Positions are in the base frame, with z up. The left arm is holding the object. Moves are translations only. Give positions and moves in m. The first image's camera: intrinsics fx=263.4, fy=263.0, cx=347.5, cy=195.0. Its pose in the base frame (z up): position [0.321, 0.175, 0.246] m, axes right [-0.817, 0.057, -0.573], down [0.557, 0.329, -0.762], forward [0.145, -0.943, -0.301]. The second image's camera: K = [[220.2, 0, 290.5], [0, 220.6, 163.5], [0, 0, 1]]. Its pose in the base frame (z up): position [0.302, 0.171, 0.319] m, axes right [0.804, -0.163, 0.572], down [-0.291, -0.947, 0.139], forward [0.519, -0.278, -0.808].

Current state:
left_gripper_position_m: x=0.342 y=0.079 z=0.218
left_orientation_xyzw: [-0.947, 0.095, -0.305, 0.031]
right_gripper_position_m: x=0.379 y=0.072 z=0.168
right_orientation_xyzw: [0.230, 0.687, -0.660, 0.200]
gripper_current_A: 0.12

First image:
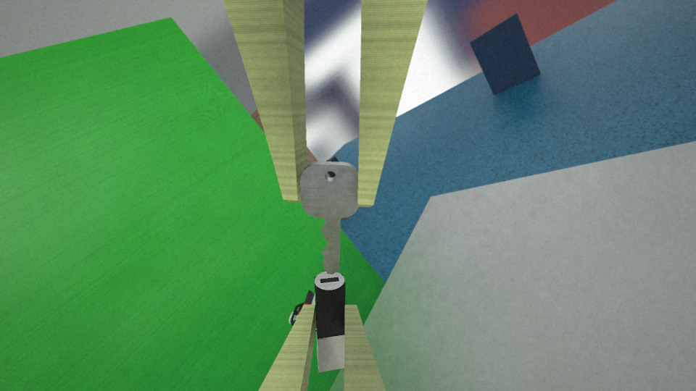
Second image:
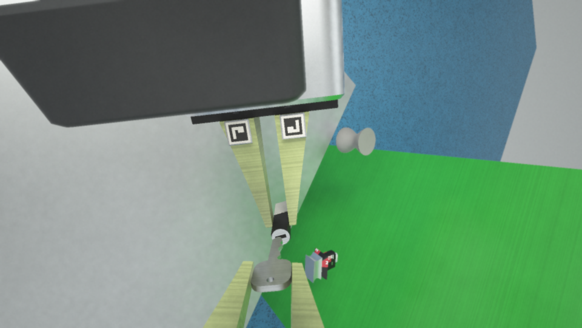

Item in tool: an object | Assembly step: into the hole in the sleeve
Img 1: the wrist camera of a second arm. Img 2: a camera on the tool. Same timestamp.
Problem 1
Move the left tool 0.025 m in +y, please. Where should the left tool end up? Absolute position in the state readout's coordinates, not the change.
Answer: x=0.342 y=0.104 z=0.218

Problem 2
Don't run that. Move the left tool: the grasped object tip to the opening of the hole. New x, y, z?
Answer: x=0.347 y=0.075 z=0.213
